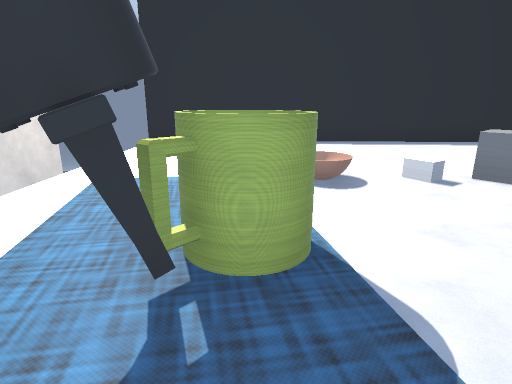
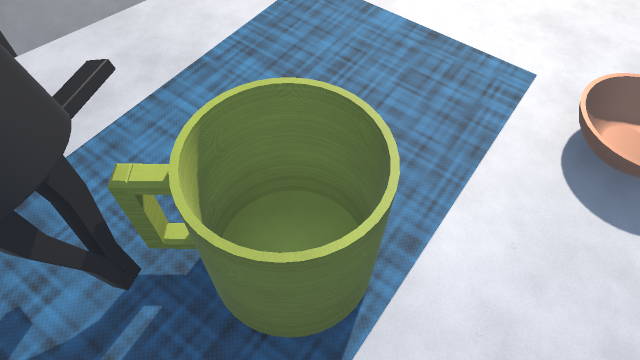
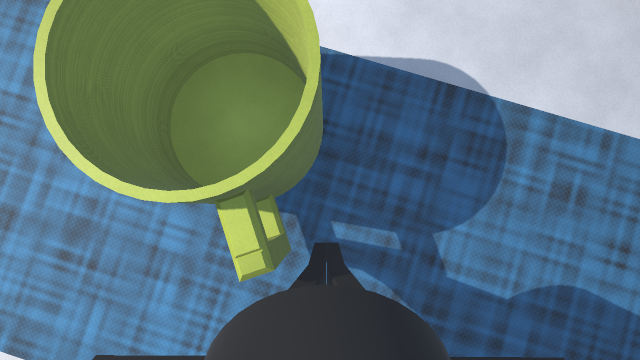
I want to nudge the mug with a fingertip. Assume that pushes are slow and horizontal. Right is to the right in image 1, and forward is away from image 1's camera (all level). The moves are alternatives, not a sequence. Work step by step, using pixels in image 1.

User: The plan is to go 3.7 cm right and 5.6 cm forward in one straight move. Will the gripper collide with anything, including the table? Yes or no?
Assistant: Path of the gripper's tip: (162, 268) to (246, 224)
Height above the table: 2.0 cm to 2.0 cm
After 1.0 cm, a finger hits the mug at (152, 183).
Answer: Yes

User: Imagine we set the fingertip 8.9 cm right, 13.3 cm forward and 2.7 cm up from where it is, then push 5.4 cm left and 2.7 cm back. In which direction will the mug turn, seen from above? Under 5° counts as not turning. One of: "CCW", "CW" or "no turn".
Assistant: Center of mass: (240, 193)
Path: (310, 161) to (245, 167)
Looking along the push, its line passes 3.4 cm right of the center of mass.
Pushing on the right turns it counterclockwise.
Answer: CCW
